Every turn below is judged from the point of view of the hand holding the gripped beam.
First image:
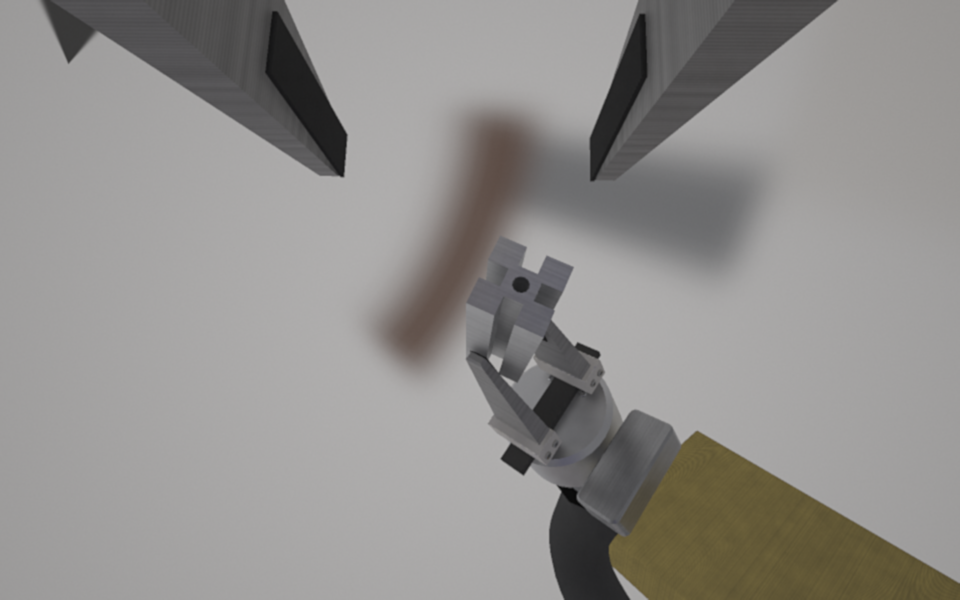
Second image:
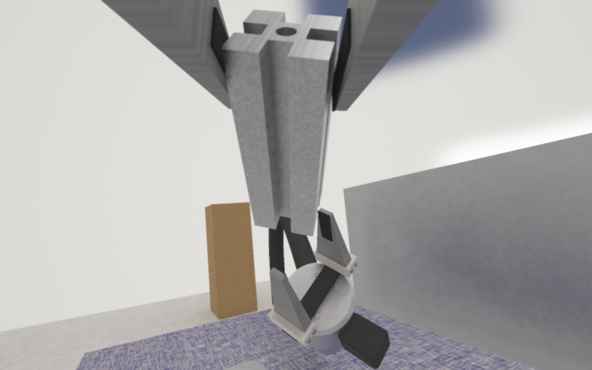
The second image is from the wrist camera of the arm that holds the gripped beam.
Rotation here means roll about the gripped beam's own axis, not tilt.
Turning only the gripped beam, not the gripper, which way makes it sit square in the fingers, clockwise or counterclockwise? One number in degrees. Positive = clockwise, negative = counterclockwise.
-10
